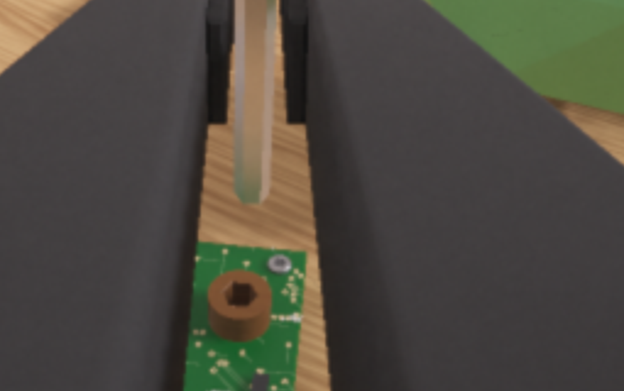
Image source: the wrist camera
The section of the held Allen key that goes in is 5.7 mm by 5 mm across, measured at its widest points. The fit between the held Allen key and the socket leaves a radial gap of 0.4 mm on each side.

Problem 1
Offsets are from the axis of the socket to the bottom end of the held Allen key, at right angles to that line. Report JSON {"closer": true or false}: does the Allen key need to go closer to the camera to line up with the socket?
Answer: {"closer": false}
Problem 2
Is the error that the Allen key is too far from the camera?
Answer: No
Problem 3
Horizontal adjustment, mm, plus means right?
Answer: -1.8 mm
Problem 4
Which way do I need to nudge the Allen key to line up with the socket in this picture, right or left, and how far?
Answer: Left, 1.8 mm
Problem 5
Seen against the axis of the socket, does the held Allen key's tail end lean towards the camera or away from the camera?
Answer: Towards
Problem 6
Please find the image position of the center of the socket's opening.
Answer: (239, 294)
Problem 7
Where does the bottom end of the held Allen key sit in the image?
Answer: (251, 194)
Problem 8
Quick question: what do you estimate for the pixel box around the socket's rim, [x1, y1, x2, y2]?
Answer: [223, 282, 256, 306]
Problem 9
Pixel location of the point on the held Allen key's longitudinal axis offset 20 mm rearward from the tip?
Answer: (253, 103)
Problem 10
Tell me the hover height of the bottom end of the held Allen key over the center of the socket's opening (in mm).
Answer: 31.0 mm
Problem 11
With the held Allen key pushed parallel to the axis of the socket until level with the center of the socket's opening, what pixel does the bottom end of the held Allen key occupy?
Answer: (249, 306)
